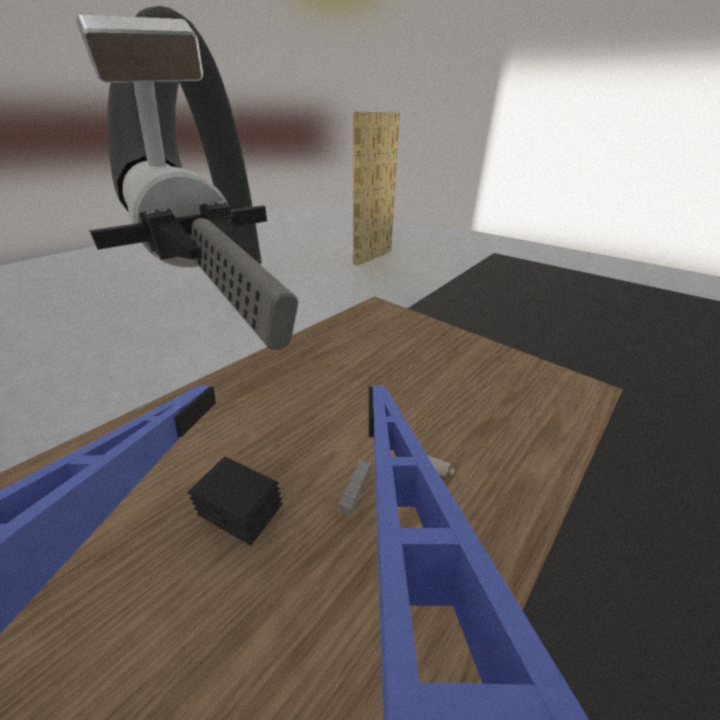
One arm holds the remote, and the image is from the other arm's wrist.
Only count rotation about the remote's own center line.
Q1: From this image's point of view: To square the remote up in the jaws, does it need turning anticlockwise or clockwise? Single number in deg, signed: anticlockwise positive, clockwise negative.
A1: 16
